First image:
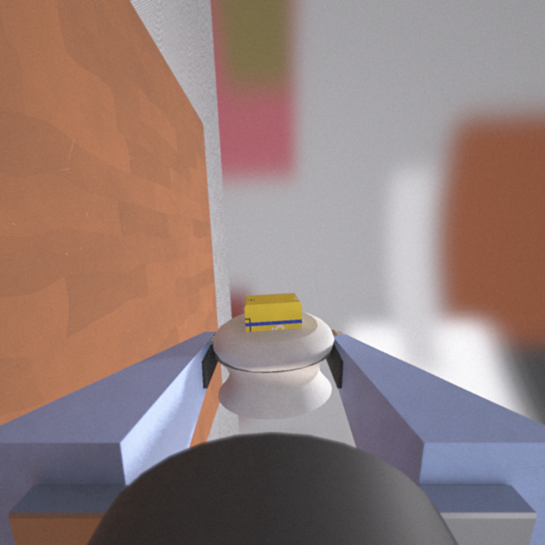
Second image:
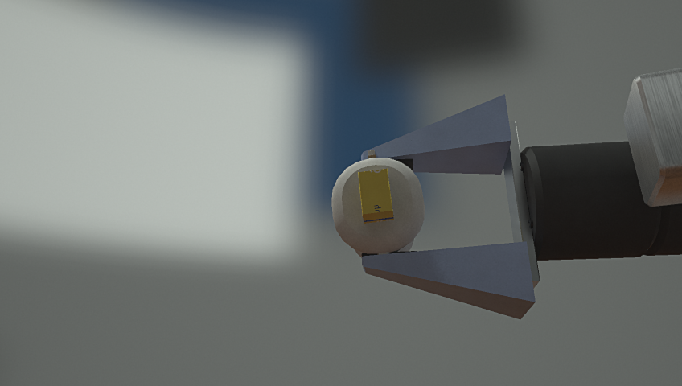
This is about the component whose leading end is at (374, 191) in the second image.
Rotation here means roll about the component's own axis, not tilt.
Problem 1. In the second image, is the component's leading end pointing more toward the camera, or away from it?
toward
